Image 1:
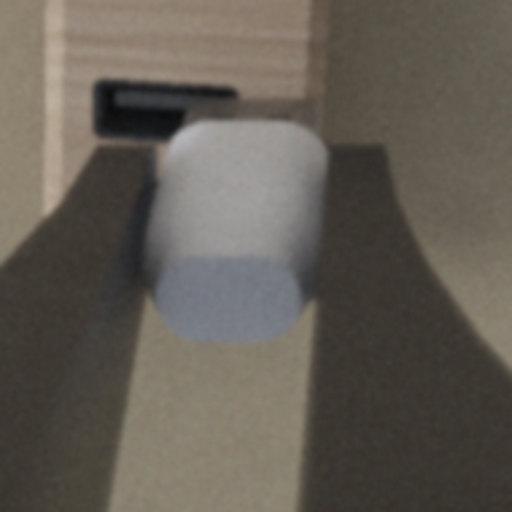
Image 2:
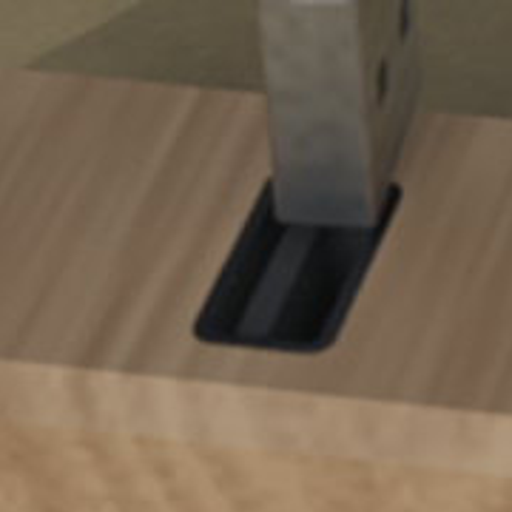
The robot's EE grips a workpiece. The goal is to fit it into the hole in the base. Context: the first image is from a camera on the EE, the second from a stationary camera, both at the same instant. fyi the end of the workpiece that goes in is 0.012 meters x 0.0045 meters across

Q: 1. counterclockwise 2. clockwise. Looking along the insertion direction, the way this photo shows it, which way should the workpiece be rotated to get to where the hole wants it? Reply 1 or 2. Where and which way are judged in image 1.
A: 2

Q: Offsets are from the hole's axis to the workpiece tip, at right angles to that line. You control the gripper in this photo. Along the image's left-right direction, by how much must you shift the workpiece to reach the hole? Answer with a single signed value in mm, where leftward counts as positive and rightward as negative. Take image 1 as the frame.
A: +8 mm

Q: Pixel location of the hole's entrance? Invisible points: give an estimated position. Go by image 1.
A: [165, 112]

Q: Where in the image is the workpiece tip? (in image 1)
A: [254, 119]

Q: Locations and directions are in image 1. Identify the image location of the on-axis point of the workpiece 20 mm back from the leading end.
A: [242, 205]

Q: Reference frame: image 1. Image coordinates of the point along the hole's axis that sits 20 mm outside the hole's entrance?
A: [143, 197]

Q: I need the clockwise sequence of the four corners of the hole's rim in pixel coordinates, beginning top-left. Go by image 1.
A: [99, 83], [232, 92], [230, 141], [98, 132]

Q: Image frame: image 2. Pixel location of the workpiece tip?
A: [350, 155]

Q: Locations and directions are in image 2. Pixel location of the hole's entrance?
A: [299, 260]

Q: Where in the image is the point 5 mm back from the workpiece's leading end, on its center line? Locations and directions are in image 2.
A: [343, 60]

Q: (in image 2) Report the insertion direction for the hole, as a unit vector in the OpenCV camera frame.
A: [-0.03, 0.78, 0.62]

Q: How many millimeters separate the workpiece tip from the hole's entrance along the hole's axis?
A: 0 mm

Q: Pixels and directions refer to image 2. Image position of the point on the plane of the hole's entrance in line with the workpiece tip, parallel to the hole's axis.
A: [351, 158]

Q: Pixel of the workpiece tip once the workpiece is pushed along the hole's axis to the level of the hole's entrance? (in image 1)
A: [254, 119]
